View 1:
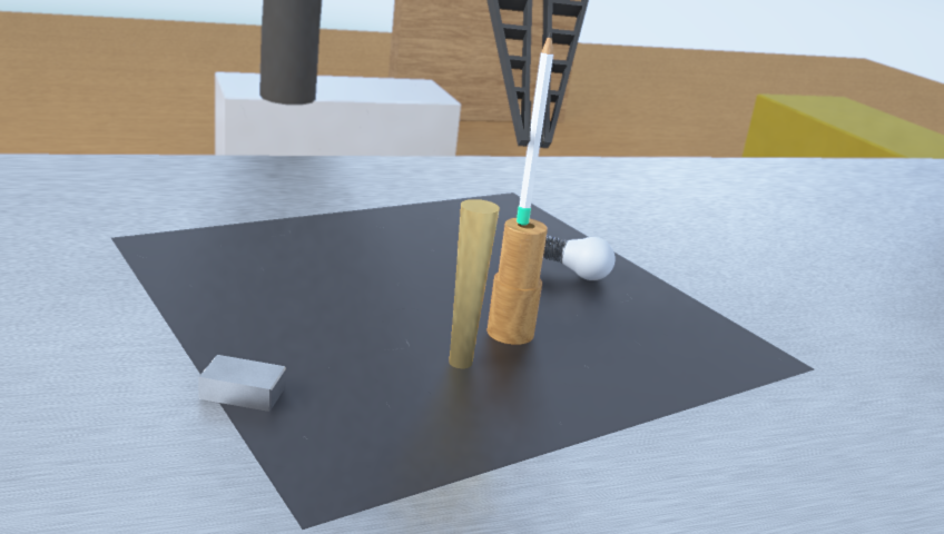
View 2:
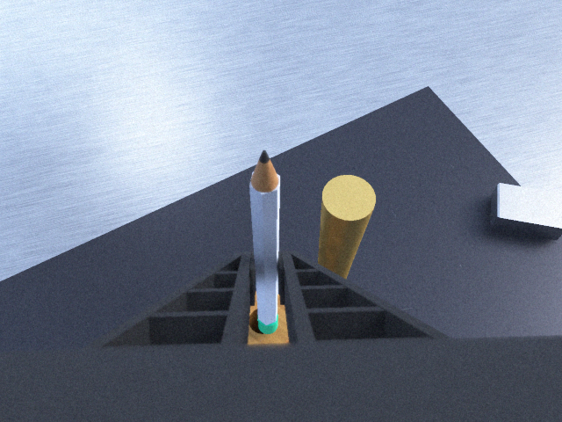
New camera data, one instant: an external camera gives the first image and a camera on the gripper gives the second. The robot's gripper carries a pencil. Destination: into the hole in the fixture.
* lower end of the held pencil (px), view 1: [522, 223]
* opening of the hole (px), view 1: [526, 225]
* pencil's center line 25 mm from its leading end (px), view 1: [528, 181]
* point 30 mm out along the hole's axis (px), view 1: [533, 174]
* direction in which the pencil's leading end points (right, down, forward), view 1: [-0.11, 0.91, 0.40]
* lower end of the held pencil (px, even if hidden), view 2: [268, 325]
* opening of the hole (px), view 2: [262, 320]
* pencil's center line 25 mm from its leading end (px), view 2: [267, 300]
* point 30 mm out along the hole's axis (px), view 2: [261, 289]
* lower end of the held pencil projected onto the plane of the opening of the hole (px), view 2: [268, 325]
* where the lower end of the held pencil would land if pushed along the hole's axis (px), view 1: [522, 223]

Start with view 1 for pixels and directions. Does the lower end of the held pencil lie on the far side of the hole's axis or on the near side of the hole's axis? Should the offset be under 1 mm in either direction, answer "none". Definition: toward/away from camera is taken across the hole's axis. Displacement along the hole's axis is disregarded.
far side

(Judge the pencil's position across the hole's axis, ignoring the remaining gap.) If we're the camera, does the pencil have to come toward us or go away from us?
toward us

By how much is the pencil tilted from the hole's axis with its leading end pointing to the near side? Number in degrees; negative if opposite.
0

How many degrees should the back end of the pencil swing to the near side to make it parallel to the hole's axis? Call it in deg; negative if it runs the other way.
0

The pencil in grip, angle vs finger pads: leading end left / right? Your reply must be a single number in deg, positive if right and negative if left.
0

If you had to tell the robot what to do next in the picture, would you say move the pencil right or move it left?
I'd say move it right.

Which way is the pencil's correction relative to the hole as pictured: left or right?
Right

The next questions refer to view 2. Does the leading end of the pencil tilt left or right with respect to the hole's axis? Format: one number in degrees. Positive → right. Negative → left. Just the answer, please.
0
